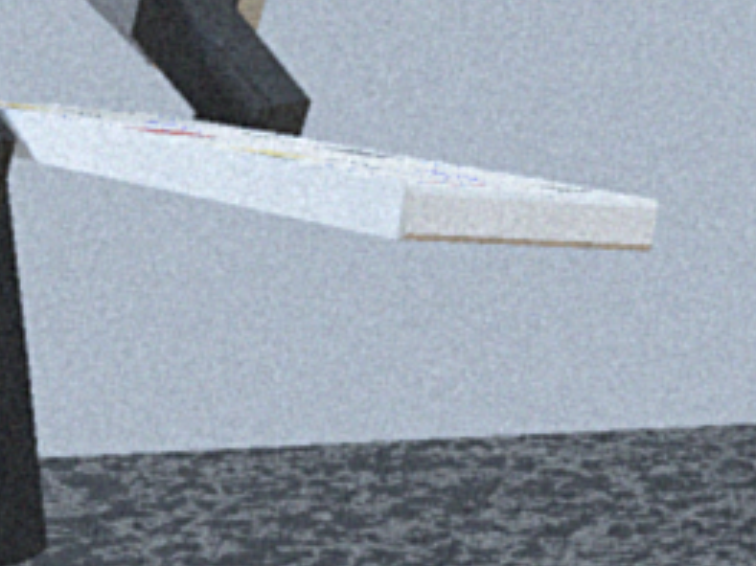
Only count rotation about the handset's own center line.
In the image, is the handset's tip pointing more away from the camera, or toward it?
Toward
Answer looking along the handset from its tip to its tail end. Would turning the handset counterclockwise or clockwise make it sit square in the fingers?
Counterclockwise
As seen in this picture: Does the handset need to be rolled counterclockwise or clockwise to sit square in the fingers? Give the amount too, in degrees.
Counterclockwise, 10°
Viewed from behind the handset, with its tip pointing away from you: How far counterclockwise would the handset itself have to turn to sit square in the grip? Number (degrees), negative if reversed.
-10
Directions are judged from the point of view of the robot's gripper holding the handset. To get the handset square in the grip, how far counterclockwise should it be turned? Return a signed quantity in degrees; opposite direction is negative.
-10
